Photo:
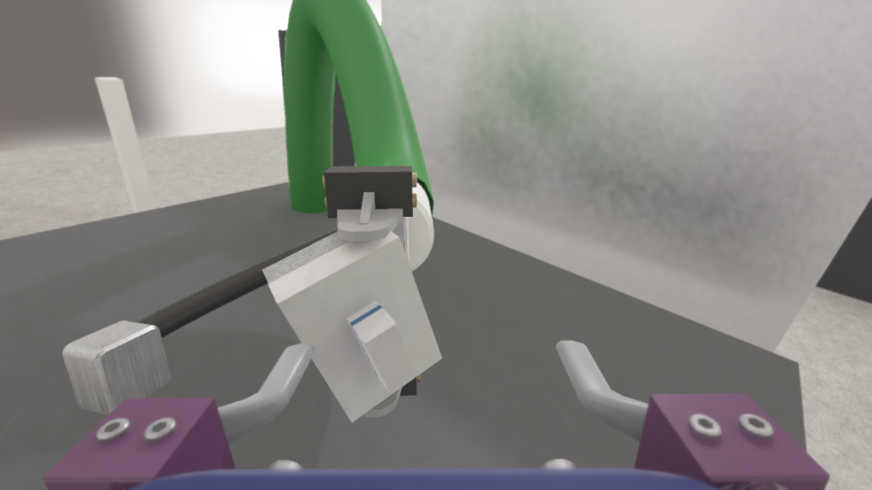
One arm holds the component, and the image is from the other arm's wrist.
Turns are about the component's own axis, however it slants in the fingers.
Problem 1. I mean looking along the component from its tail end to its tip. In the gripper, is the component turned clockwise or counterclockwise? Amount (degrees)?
Clockwise, 19°
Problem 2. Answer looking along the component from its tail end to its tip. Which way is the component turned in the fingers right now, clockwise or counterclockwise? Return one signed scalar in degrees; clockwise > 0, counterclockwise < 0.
+19
